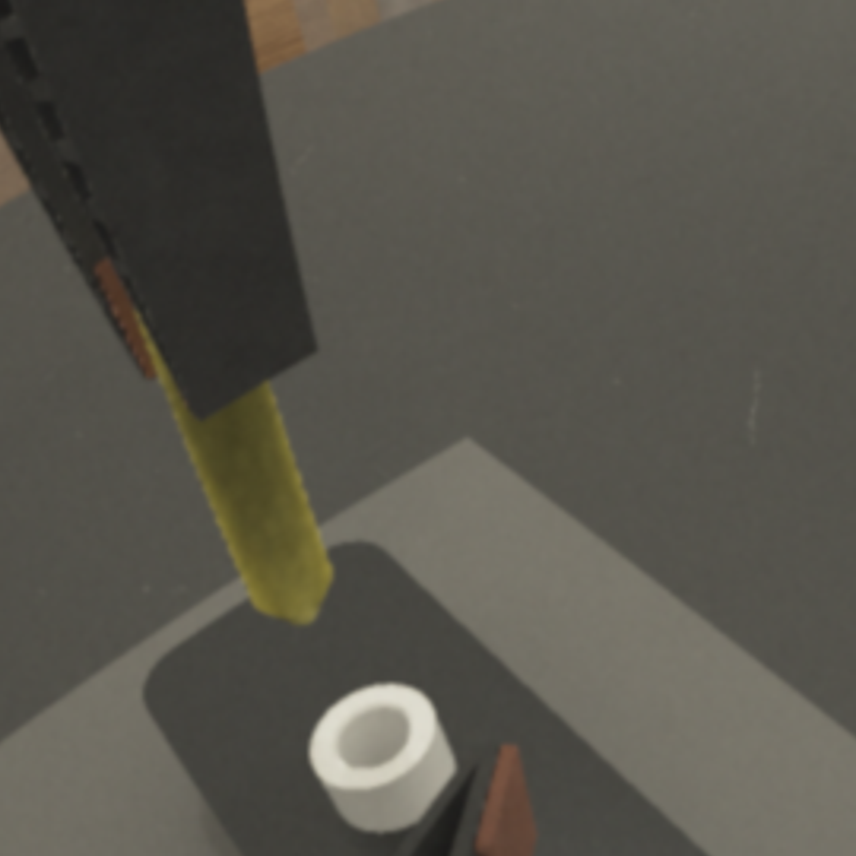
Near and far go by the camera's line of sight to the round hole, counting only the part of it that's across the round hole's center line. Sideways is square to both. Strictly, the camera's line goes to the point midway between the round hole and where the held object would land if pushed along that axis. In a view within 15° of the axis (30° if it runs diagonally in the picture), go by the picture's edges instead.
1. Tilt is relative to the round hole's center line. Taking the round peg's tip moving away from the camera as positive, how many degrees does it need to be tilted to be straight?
-9.5°
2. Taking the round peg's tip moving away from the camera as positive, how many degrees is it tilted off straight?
9.5°
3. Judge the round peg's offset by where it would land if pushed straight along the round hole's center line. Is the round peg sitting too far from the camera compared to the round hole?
Yes
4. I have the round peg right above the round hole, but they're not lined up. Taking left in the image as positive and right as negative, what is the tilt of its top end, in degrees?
-2.4°
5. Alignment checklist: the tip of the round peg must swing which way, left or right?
right
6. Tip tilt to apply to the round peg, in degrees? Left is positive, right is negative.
-2.4°
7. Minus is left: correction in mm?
1.3 mm
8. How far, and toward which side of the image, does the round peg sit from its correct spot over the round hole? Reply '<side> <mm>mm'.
left 1.3mm
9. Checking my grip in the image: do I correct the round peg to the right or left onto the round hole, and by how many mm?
Right, 1.3 mm
